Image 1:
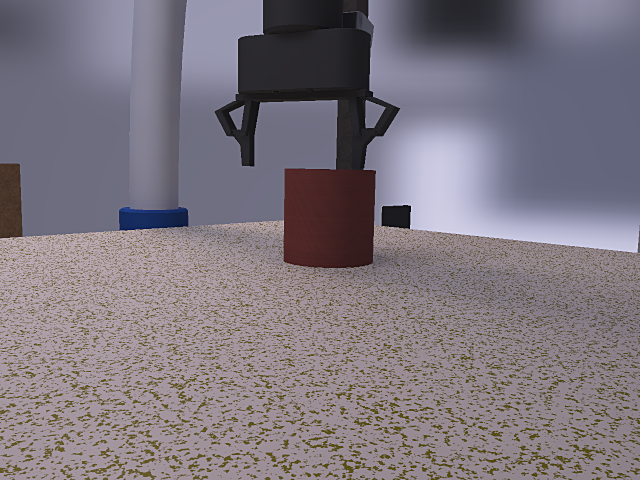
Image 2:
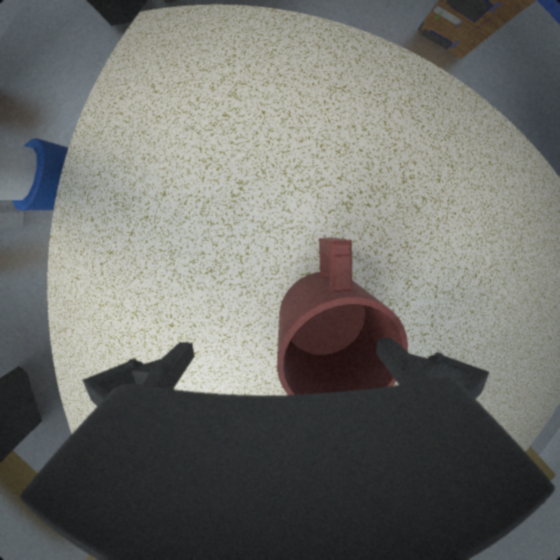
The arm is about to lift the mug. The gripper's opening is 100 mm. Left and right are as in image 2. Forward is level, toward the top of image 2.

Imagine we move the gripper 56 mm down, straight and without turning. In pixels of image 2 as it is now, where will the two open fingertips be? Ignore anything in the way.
[218, 315] and [351, 312]

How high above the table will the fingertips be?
23 mm

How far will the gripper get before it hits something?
About 21 mm
